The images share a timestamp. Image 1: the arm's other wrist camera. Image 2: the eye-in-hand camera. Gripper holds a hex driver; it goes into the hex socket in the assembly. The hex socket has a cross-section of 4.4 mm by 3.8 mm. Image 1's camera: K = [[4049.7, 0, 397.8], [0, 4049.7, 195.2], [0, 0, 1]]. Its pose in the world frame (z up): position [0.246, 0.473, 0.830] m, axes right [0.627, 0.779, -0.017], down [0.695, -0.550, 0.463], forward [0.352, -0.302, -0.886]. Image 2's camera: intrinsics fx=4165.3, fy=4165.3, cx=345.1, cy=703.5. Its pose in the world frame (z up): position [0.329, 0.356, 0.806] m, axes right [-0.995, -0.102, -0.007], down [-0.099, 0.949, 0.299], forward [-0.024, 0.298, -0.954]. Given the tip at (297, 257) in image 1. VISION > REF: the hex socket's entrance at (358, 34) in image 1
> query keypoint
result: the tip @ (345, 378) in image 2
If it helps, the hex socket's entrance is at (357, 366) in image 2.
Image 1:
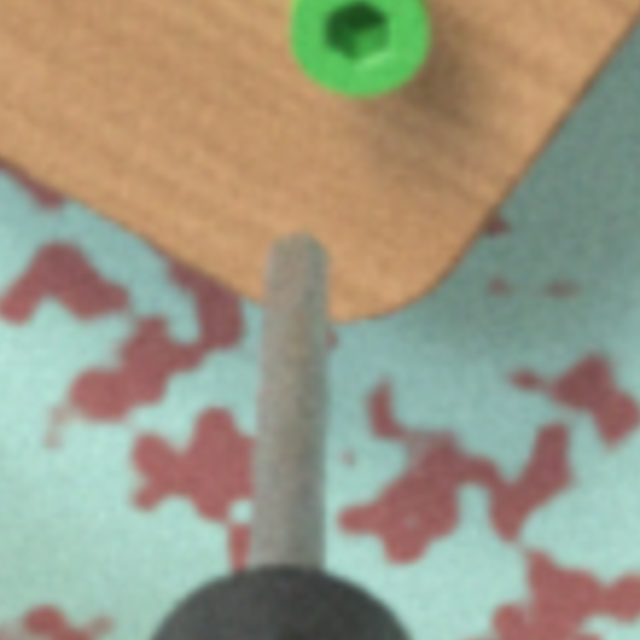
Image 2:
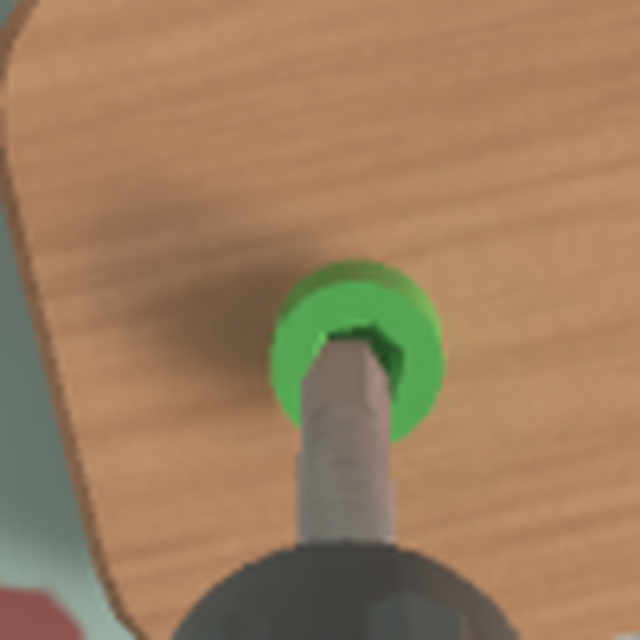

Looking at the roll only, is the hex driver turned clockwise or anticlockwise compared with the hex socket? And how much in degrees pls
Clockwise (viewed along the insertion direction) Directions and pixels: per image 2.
clockwise, 13°
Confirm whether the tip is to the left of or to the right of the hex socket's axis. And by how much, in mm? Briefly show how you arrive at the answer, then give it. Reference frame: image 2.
Tip at (345, 378), hex socket at (357, 366)
Gap along the axis ≈ 22.3 mm
Pushed straight in, it lands at (348, 275)
Its miss has a component of 9.1 px to the left
Scale that way ≈ 20.41 px/mm
Offset = 9.1 / 20.41 = 0.4 mm
Answer: left, 0.4 mm
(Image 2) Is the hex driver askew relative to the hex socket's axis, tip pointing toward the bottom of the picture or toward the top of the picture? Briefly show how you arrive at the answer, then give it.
Tip at (345, 378)
30 mm back along its center line: (345, 591)
If it were straight, that would be at (339, 561)
The difference has a component of 30.1 px toward the bottom of the picture
At about 26.11 px/mm, that's 30.1 / 26.11 = 1.2 mm
Its rear end leans asin(1.2 / 30) = 2° that way, so its tip points toward the top of the picture
Answer: up
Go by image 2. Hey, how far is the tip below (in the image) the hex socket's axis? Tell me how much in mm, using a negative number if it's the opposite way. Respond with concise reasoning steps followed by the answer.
Tip at (345, 378), hex socket at (357, 366)
Gap along the axis ≈ 22.3 mm
Pushed straight in, it lands at (348, 275)
Its miss has a component of 91.3 px toward the top of the picture
Scale that way ≈ 20.04 px/mm
Offset = 91.3 / 20.04 = 4.6 mm
Answer: -4.6
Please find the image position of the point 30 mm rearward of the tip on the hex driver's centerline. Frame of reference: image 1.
(287, 525)
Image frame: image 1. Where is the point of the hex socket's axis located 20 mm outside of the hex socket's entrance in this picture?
(349, 184)
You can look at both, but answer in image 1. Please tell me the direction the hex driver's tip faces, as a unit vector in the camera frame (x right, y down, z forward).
[-0.01, -0.43, 0.90]
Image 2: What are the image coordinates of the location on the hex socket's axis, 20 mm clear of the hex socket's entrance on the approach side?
(355, 466)
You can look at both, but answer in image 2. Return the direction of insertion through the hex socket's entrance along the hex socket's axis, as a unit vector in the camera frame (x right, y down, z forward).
[0.01, -0.30, 0.95]
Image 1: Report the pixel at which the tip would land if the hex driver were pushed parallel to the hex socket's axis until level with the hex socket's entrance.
(311, 85)
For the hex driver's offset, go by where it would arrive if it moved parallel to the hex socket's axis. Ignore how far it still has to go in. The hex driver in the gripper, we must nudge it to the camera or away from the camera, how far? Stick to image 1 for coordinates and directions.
To the camera, 3.7 mm.
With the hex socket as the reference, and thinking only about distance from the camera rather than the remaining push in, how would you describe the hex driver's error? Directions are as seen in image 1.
Further from the camera than the target
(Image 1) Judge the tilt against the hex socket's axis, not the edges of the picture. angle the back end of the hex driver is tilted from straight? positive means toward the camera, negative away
+2°
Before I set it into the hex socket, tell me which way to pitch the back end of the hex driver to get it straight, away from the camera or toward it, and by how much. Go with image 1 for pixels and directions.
Away from the camera by 2°
